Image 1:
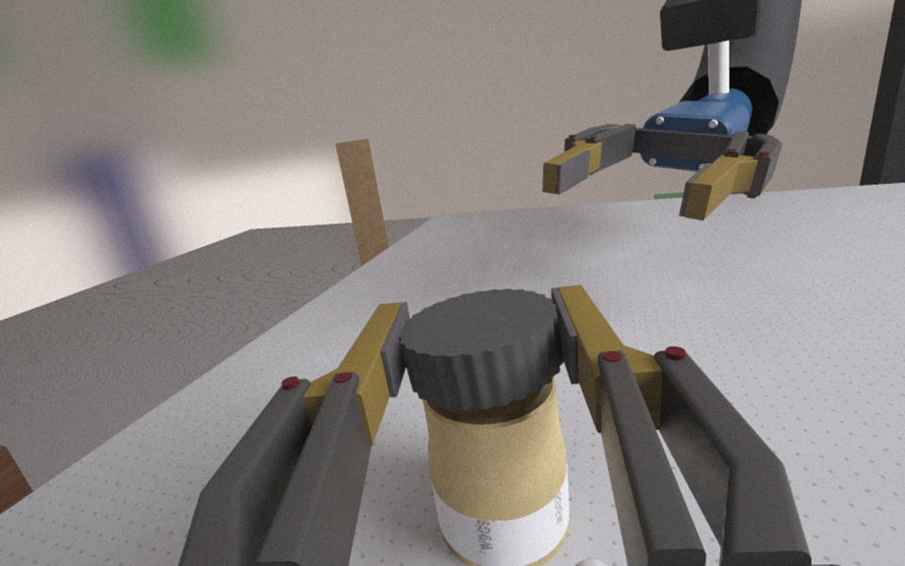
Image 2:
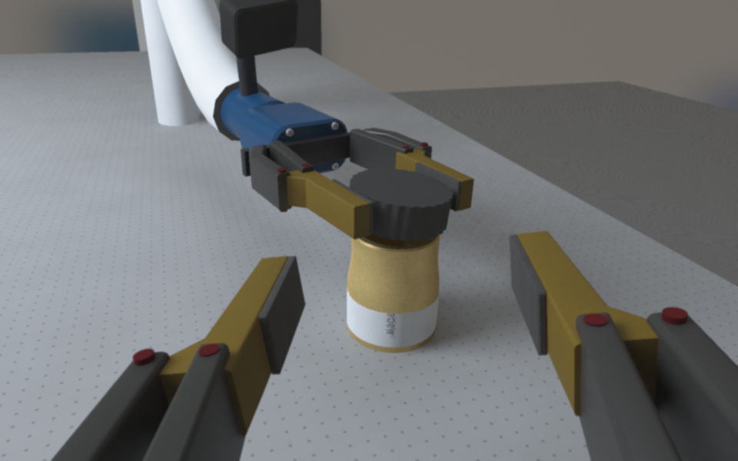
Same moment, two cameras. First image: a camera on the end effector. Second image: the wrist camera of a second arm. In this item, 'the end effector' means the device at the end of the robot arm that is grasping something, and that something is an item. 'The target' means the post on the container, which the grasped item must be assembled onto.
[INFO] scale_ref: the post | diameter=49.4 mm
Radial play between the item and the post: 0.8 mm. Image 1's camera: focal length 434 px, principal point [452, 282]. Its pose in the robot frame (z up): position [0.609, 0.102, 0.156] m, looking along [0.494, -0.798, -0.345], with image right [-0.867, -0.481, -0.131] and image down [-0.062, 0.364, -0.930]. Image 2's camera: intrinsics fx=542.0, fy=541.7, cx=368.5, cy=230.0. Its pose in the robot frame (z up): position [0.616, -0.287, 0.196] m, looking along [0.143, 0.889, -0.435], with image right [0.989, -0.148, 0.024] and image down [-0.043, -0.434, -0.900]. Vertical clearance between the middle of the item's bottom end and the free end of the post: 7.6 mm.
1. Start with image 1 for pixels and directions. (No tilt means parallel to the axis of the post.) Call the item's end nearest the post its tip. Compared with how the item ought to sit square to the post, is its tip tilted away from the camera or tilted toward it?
Toward it
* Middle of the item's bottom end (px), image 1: [485, 364]
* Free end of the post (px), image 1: [487, 382]
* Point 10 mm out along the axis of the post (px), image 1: [484, 358]
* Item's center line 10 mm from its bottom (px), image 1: [480, 339]
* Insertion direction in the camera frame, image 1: [0.13, 0.93, 0.34]
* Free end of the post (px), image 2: [395, 229]
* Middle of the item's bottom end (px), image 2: [396, 217]
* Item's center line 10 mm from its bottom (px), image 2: [399, 201]
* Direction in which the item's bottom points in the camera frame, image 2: [-0.11, 0.89, 0.43]
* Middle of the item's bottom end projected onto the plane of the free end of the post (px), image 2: [396, 229]
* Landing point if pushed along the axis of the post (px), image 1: [487, 382]
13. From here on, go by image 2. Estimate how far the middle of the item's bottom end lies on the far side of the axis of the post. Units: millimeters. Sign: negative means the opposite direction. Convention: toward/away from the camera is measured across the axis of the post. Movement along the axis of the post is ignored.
0
